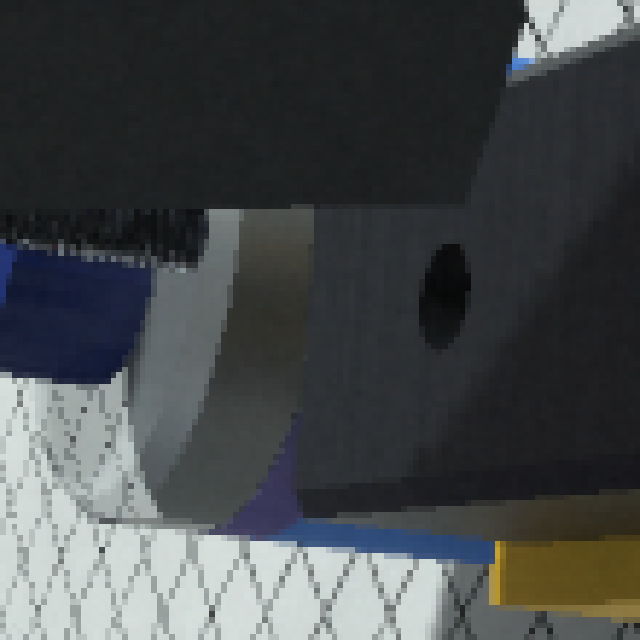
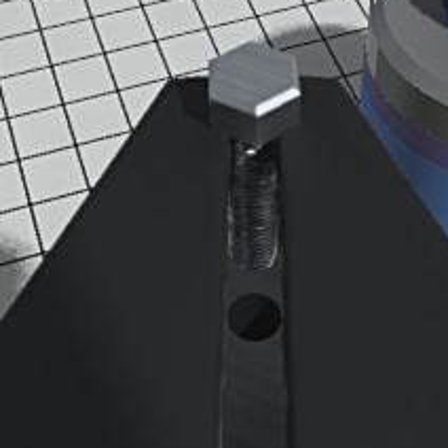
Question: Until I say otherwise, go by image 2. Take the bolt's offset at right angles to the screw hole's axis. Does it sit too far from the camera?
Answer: No.
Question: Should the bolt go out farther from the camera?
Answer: Yes
